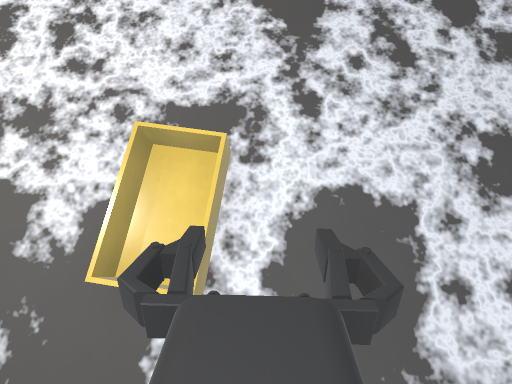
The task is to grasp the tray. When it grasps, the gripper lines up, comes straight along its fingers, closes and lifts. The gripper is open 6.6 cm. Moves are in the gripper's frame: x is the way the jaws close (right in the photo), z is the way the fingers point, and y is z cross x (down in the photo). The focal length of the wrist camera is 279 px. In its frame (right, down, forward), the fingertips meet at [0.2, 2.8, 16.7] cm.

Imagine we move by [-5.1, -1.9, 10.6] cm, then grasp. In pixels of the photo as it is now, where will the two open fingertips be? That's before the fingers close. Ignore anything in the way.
[170, 156] and [241, 158]

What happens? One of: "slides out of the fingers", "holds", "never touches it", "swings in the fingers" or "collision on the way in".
holds
